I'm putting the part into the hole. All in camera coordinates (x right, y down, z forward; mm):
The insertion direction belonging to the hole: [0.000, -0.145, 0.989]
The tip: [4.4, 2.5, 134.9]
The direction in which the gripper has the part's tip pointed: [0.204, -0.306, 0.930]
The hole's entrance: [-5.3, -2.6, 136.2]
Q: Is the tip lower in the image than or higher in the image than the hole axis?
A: Lower

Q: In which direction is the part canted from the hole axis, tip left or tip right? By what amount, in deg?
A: 12° right

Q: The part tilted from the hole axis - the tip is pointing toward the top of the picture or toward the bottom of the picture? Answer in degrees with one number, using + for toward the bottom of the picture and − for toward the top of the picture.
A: -10

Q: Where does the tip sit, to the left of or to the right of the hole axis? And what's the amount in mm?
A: 9.7 mm right
